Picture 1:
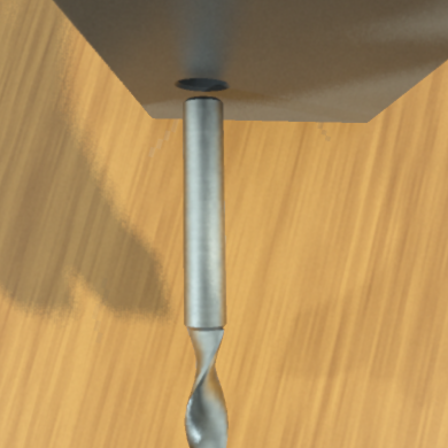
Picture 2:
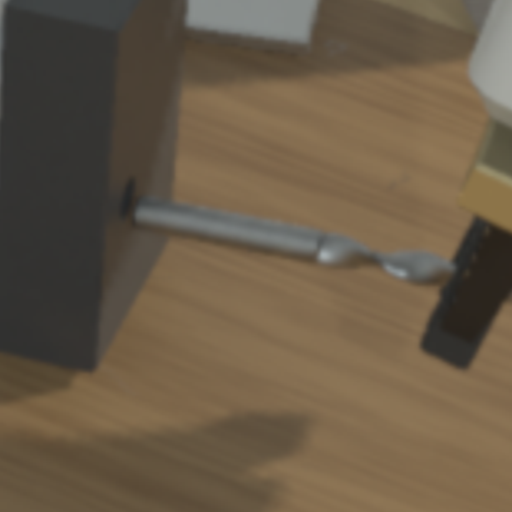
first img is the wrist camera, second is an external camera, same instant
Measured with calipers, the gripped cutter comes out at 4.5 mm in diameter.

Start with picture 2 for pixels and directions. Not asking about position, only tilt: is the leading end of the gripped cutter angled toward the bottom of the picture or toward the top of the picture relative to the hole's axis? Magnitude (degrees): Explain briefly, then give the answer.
Leading end at [136, 211]
30 mm back along its center line: [365, 257]
If it were straight, that would be at [363, 263]
The difference has a component of 6.9 px toward the top of the picture
At about 7.93 px/mm, that's 6.9 / 7.93 = 0.9 mm
Its rear end leans asin(0.9 / 30) = 2° that way, so its leading end points toward the bottom of the picture
So: 2 deg down

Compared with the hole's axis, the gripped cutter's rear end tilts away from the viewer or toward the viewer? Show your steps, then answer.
If it were straight, the gripped cutter would be seen about 77° from end-on
It's seen about 79° from end-on
Its rear end leans 79 - 77 = 2° away from the viewer, so its leading end points toward the viewer
So: Away

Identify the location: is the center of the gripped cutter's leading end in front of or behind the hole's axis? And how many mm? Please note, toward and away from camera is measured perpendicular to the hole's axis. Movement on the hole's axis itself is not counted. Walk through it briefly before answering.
Picture 2: leading end at [136, 211], hole at [127, 198]
Picture 1: leading end at [202, 99], hole at [202, 85]
Let g be the gap along the axis, d the offset away from picture 2's camera, and s the offset downward in picture 2
s ≈ 1.3 mm
In picture 2 it looks 1.4 mm out along the axis: 0.97 g + 0.22 d = 1.4
In picture 1 it looks 0.1 mm across the axis (right is positive): 0.85 d - 0.52 s = 0.1
Solving: g = 1.2 mm, d = 0.9 mm
So: 0.9 mm behind

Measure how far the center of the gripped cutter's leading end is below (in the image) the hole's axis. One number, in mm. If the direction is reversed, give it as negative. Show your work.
Leading end at [136, 211], hole at [127, 198]
Gap along the axis ≈ 1.3 mm
Pushed straight in, it lands at [126, 209]
Its miss has a component of 10.3 px toward the bottom of the picture
Scale that way ≈ 7.9 px/mm
Offset = 10.3 / 7.9 = 1.3 mm
So: 1.3
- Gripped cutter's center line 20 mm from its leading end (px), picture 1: [204, 285]
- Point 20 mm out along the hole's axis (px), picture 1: [195, 274]
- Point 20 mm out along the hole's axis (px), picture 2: [278, 233]
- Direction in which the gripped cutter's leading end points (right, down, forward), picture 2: [-0.98, -0.19, 0.05]
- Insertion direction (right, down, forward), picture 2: [-0.97, -0.22, 0.08]
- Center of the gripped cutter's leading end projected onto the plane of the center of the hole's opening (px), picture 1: [203, 88]

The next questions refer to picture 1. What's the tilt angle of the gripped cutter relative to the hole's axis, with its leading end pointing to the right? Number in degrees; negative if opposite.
-3

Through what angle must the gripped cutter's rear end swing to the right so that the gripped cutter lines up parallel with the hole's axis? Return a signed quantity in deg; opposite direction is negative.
-3
